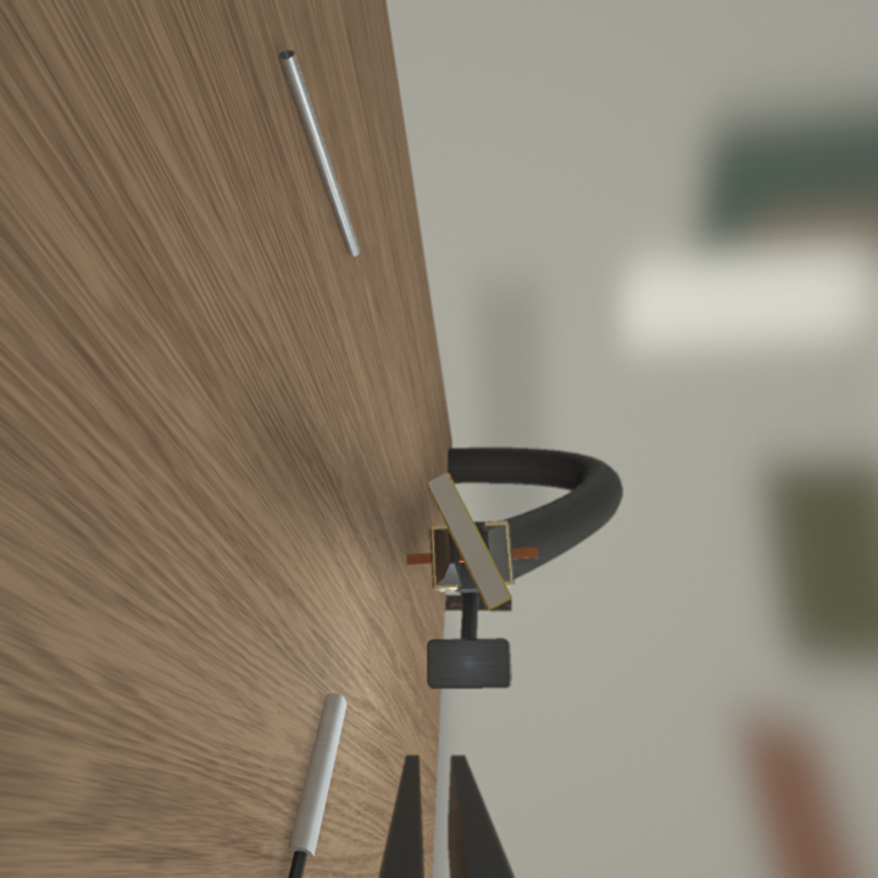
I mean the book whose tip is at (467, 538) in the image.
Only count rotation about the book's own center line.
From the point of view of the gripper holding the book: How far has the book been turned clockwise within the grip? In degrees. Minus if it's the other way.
23
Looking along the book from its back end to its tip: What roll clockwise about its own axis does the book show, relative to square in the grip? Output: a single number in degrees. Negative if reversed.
23
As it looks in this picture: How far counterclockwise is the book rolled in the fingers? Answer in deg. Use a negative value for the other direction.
23
